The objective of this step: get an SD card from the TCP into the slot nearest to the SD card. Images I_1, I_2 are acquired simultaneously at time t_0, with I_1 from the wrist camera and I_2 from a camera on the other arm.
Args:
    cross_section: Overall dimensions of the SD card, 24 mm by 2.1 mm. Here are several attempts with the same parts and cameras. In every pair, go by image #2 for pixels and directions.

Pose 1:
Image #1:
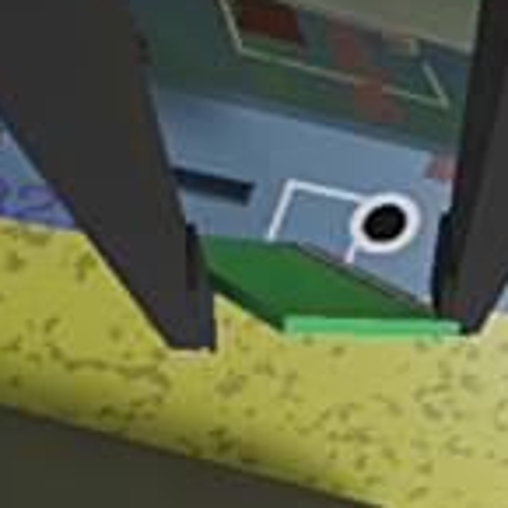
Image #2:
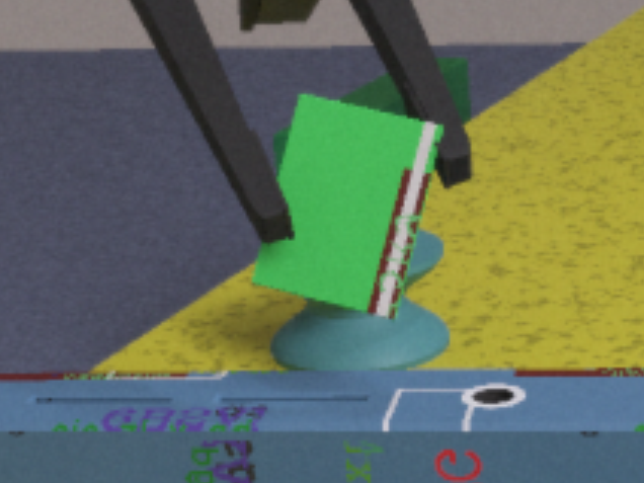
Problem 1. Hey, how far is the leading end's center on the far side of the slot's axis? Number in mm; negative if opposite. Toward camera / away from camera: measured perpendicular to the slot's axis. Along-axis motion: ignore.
-0.1
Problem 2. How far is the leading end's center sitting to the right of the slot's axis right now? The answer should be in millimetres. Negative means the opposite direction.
+6.7
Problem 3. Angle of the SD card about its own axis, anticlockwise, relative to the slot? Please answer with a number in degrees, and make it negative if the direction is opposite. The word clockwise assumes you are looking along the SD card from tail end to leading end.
0
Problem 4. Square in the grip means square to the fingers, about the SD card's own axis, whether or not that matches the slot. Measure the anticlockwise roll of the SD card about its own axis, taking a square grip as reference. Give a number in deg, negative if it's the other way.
-17
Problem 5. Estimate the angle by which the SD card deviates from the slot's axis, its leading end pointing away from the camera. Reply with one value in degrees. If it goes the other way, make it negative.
-18
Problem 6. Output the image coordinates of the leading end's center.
(322, 301)
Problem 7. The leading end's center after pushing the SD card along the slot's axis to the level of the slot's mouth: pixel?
(331, 393)

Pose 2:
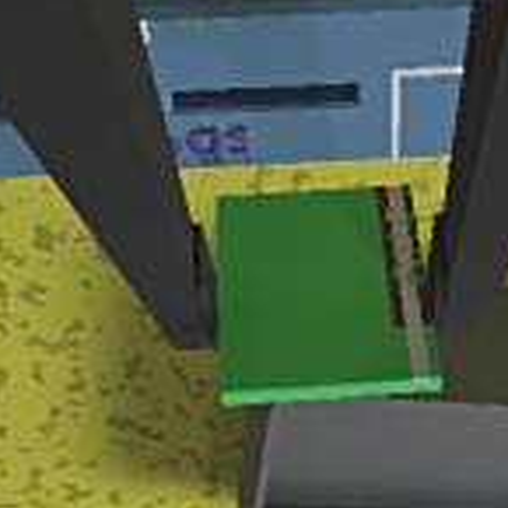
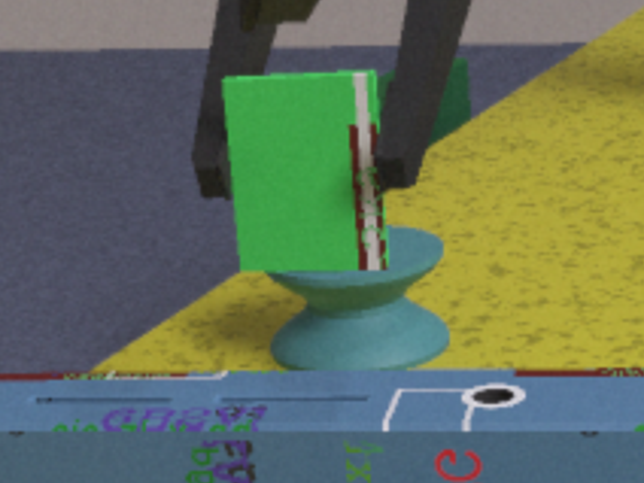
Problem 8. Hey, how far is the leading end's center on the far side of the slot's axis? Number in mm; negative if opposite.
-0.1
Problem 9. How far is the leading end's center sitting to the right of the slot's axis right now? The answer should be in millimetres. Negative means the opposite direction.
+5.9
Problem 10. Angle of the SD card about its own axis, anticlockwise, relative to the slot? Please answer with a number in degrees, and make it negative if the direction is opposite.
0
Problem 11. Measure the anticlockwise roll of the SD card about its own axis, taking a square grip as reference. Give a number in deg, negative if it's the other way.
0
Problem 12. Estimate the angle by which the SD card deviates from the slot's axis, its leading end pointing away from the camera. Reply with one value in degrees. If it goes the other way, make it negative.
+1
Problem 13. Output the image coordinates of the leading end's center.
(314, 269)
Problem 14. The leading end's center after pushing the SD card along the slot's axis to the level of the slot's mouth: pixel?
(326, 394)

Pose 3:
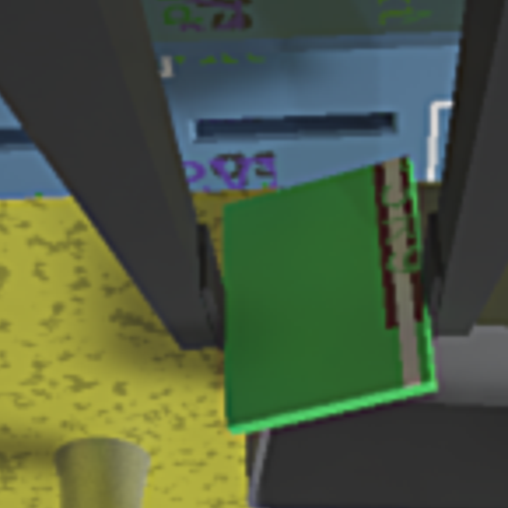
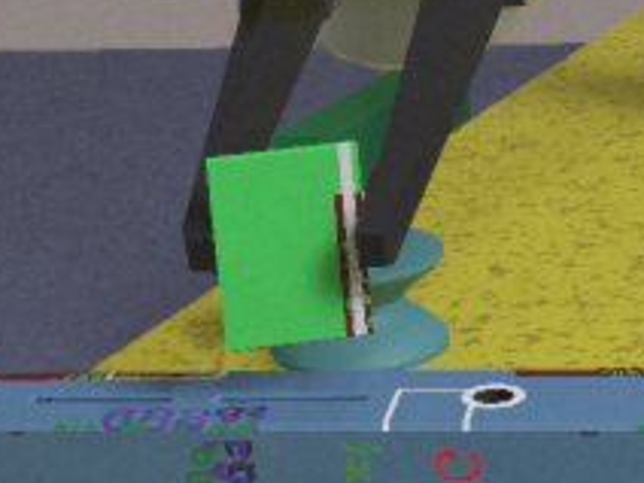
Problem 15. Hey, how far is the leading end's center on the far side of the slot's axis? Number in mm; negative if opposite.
-0.2
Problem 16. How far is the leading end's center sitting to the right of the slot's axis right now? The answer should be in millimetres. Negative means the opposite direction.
+2.4
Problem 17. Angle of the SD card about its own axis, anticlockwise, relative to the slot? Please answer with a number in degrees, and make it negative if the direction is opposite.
+18
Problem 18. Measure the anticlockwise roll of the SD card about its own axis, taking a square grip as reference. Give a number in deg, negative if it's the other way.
+18
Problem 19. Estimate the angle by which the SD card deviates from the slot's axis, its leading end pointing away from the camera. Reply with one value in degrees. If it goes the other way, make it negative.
0
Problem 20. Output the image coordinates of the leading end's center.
(299, 341)
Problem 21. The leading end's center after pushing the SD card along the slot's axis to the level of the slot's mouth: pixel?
(304, 396)
